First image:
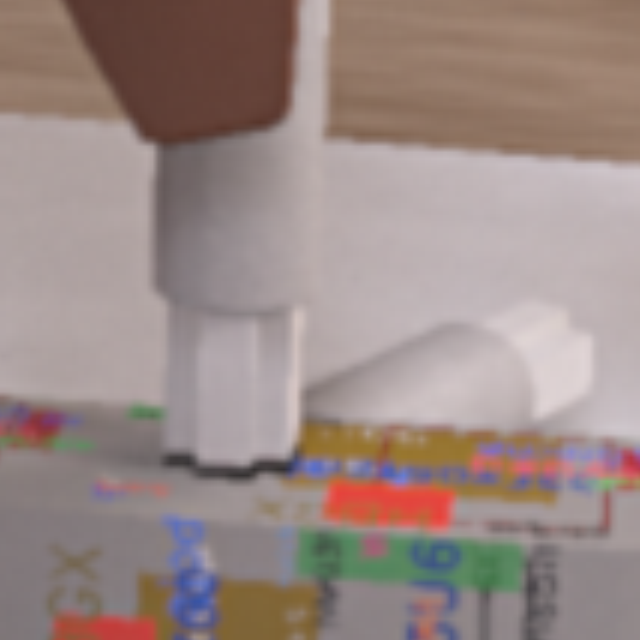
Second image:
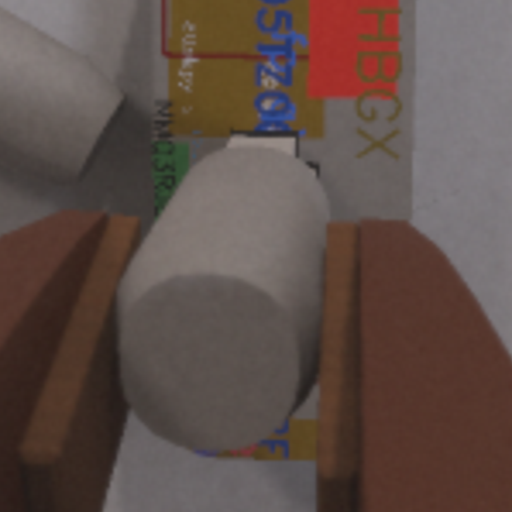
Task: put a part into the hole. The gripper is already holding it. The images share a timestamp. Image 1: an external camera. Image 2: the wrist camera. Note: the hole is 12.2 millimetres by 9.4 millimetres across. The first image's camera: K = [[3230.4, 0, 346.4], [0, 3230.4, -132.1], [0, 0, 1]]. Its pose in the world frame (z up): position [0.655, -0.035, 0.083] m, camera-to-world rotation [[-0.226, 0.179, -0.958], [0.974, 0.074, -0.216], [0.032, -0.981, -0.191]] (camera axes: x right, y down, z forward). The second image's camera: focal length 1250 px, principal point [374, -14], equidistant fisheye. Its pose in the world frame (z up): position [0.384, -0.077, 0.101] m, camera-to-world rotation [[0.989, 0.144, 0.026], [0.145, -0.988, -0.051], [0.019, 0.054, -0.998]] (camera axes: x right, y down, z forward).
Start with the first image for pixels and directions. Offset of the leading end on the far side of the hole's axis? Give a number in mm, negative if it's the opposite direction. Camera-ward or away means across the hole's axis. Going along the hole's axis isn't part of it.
0.0
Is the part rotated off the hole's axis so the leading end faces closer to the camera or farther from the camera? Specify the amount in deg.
0°
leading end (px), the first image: [231, 444]
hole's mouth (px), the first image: [232, 456]
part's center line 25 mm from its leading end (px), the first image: [238, 186]
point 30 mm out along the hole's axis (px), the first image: [240, 145]
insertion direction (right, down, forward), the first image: [-0.03, 0.98, 0.19]
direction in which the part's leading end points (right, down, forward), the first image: [-0.03, 0.98, 0.19]
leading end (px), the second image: [263, 191]
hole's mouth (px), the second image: [264, 187]
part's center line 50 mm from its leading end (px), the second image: [211, 353]
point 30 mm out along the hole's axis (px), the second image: [239, 264]
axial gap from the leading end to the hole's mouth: 1.1 mm
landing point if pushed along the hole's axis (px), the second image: [264, 188]
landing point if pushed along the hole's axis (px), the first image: [230, 456]
